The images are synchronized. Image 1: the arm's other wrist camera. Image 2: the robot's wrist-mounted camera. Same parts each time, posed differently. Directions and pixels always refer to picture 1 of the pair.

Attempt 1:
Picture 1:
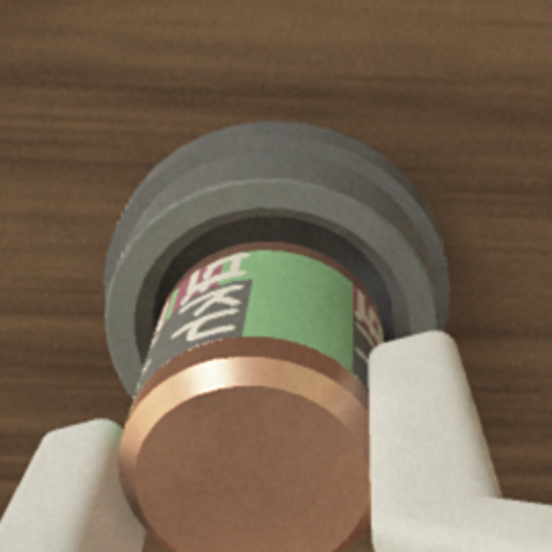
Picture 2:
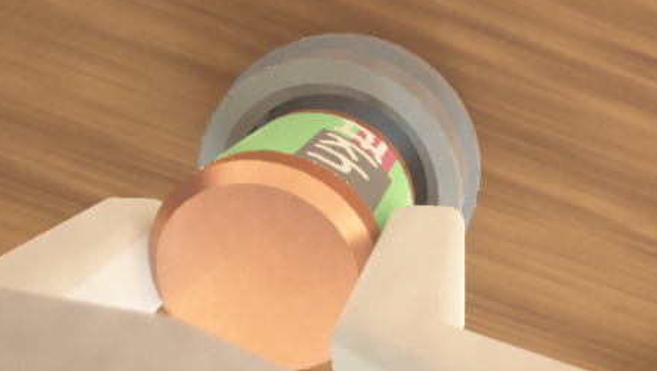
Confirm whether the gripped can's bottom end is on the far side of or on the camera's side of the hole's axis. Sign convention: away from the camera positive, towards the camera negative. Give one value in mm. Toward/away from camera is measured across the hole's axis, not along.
0.0
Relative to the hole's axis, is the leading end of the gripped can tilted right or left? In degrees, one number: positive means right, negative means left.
0
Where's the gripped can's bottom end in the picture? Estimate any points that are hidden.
x=272, y=334
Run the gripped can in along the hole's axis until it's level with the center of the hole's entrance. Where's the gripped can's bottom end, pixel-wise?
x=272, y=333
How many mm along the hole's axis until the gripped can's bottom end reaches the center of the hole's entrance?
0.1 mm

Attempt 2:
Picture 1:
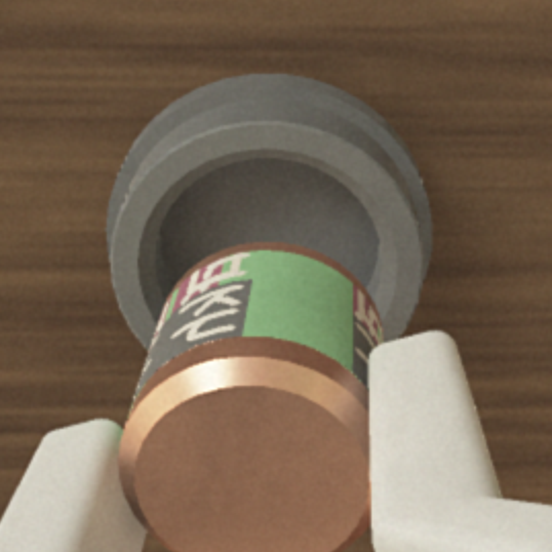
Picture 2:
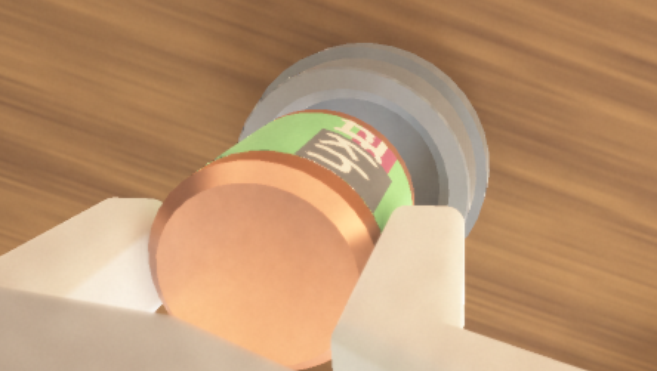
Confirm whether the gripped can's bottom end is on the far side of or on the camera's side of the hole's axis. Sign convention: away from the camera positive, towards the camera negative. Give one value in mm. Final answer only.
3.0
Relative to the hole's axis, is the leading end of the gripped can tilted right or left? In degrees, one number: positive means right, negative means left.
2
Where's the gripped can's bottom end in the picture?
x=272, y=334
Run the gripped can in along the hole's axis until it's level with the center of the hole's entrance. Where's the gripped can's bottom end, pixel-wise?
x=275, y=290
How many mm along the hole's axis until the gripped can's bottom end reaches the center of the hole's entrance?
12.0 mm

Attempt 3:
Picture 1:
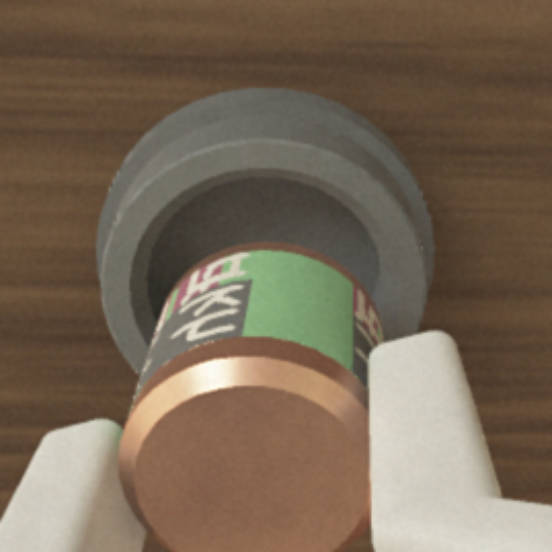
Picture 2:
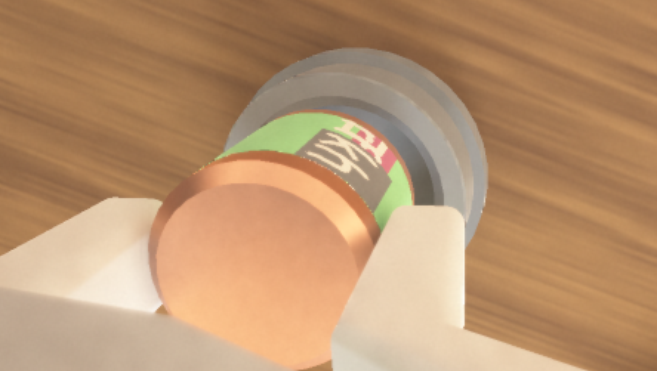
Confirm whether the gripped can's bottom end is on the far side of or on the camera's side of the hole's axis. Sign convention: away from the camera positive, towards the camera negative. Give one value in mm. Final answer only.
2.8
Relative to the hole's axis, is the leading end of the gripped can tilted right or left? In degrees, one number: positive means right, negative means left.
3
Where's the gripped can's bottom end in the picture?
x=272, y=334
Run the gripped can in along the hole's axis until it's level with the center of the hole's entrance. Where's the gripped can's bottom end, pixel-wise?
x=273, y=312
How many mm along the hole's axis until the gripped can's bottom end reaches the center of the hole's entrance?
5.7 mm

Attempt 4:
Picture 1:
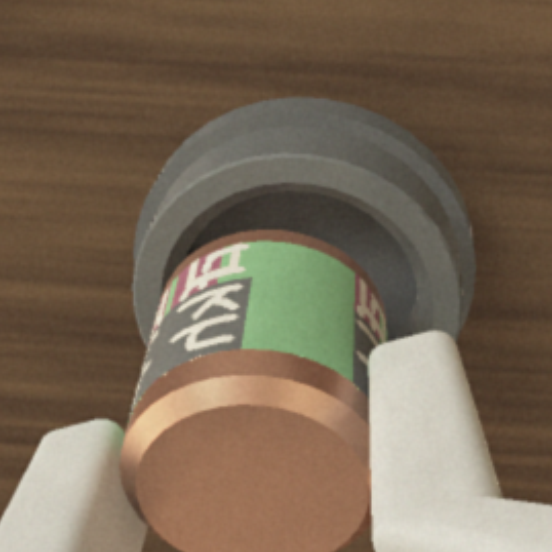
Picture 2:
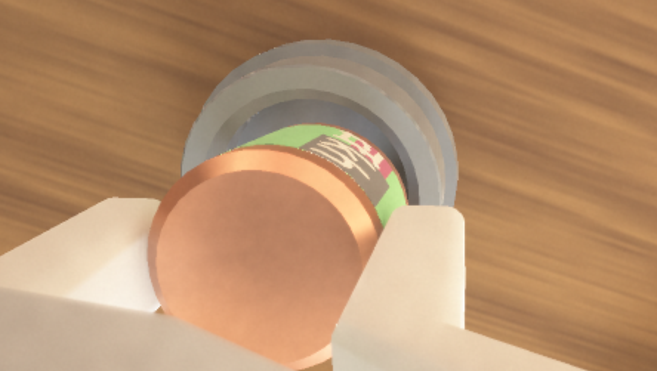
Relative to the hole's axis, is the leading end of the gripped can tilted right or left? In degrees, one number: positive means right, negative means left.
-4
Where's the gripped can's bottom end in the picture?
x=274, y=314
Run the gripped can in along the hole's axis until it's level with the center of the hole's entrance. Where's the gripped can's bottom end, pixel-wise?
x=277, y=303
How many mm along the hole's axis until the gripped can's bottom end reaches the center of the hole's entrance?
2.8 mm
